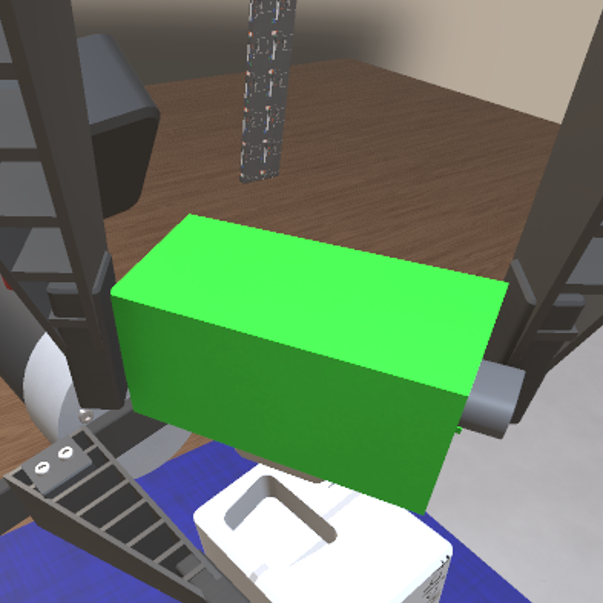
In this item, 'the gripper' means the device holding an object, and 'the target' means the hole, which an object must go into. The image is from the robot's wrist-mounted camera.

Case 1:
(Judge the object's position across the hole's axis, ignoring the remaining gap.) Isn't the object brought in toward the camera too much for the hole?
No
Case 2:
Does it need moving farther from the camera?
No.
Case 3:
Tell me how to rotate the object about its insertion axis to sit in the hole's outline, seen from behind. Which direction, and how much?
Clockwise, 24 degrees
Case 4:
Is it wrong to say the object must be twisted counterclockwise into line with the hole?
Yes
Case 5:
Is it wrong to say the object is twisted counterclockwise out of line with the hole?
No
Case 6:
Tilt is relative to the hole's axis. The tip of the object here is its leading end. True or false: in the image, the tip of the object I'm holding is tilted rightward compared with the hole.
False
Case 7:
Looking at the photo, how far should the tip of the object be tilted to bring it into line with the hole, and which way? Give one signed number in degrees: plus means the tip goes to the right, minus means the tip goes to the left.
6°
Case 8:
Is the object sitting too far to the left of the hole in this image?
No
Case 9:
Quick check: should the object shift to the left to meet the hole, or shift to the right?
It should shift to the left.
